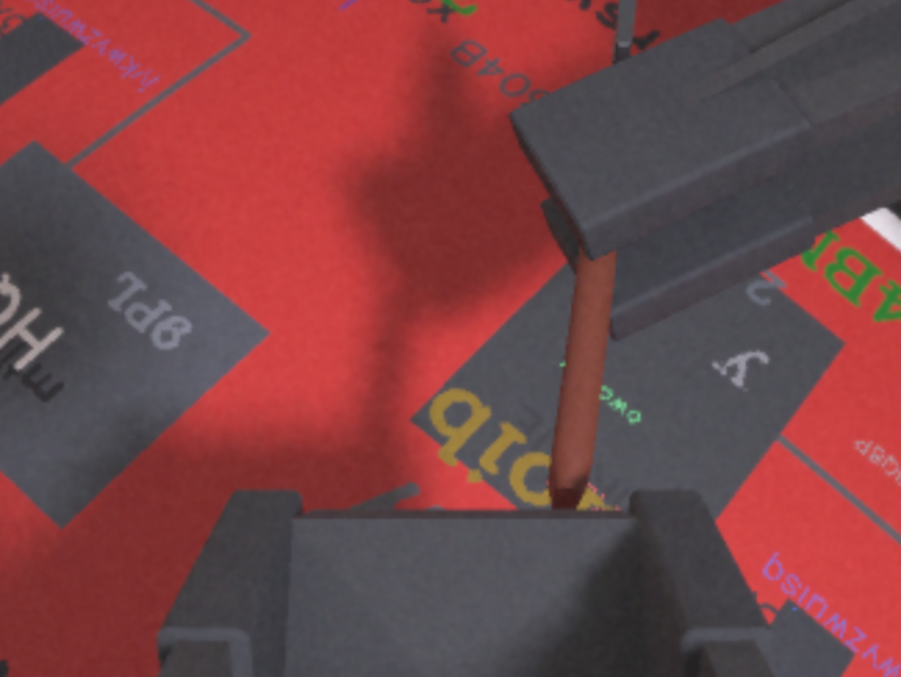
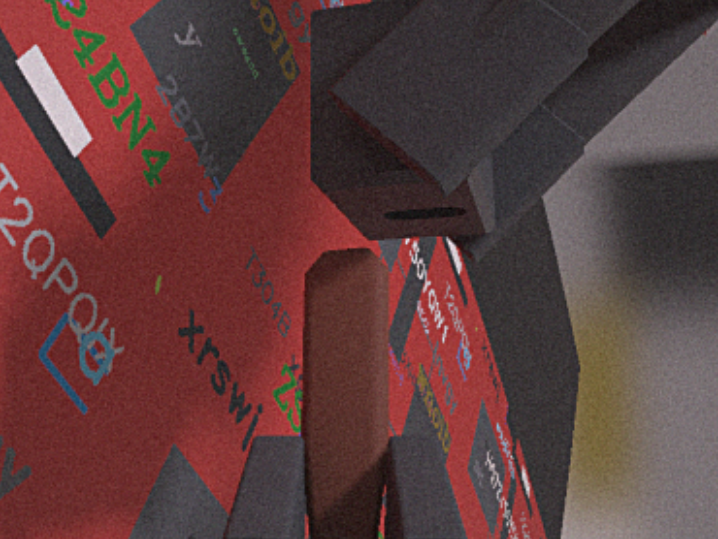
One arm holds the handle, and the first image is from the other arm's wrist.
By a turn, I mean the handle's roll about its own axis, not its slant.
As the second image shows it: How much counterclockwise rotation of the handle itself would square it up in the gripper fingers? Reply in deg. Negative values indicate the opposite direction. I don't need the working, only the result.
-15
